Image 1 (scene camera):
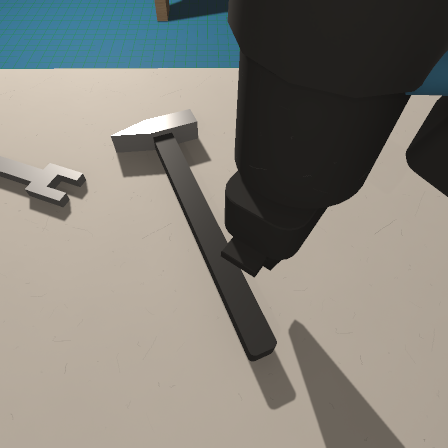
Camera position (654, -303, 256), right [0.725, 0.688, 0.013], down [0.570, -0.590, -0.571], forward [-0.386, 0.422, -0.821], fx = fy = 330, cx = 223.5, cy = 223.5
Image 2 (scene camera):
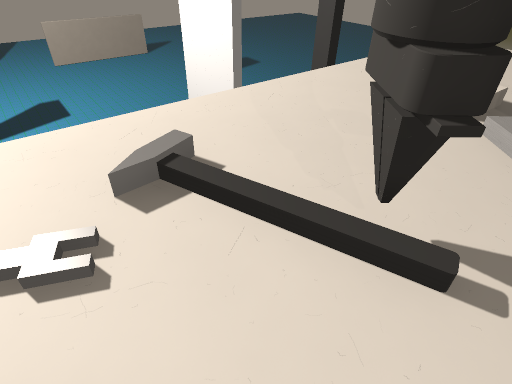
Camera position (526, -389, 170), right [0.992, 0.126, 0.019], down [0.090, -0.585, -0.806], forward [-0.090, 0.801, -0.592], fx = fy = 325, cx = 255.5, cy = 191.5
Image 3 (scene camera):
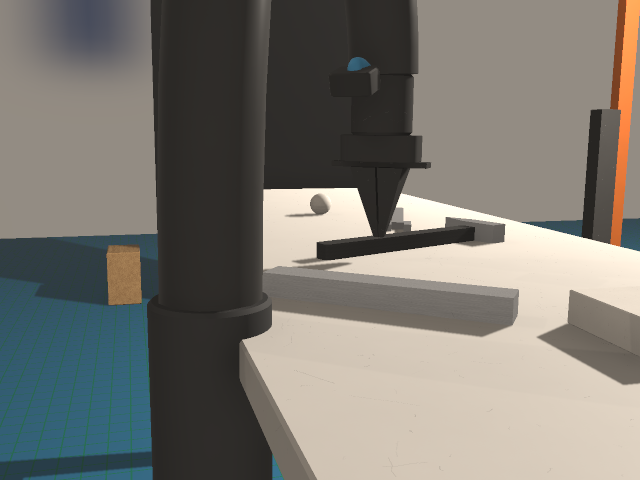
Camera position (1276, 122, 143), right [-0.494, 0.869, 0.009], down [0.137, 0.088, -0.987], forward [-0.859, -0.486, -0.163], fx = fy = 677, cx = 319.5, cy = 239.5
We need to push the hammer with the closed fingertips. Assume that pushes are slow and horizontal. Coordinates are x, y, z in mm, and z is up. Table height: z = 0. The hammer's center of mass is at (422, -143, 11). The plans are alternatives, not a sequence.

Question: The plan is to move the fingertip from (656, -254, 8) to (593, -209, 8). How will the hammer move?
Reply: It slides along with almost no turn.

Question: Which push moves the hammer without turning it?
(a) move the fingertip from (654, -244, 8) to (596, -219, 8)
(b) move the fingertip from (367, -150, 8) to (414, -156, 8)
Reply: (a)

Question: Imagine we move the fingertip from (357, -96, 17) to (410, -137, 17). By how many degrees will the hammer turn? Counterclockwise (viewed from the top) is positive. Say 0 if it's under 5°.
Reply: 0

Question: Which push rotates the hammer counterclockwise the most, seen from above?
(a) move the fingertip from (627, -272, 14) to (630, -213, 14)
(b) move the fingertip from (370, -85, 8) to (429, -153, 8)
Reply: (a)
